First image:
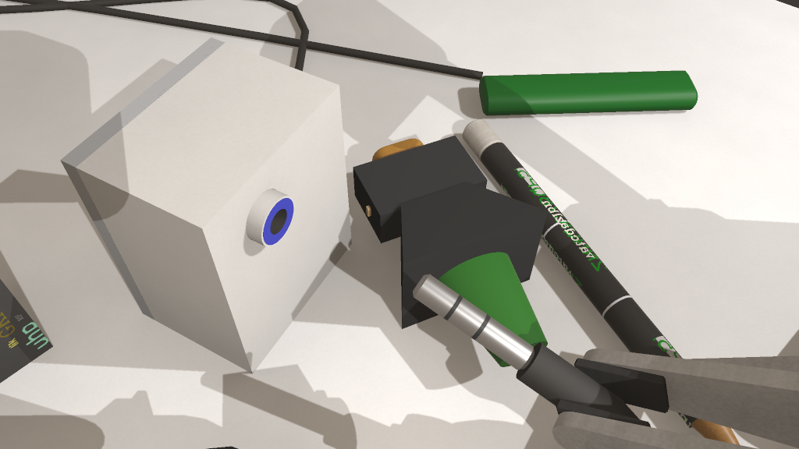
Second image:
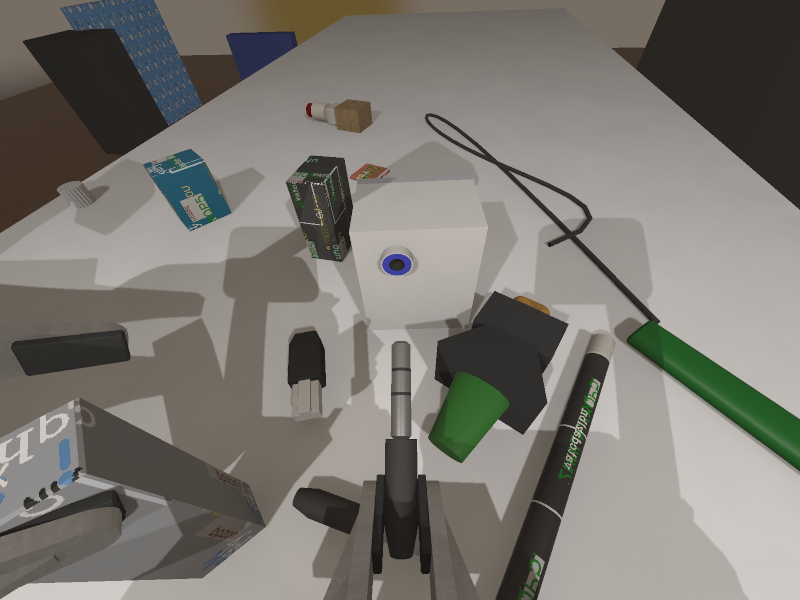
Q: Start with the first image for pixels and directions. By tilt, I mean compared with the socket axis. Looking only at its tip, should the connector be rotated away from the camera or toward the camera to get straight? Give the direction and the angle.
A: Away from the camera, 15°
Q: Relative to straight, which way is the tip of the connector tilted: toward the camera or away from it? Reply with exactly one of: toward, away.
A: toward
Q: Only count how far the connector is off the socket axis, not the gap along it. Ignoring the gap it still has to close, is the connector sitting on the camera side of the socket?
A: No
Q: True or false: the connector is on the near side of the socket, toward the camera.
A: False
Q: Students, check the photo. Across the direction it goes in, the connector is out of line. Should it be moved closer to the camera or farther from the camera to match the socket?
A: Closer
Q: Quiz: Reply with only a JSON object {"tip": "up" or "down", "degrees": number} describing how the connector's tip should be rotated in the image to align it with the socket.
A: {"tip": "down", "degrees": 10}
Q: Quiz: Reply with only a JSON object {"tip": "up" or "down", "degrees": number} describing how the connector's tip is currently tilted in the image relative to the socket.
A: {"tip": "up", "degrees": 10}
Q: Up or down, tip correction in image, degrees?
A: Down 10°
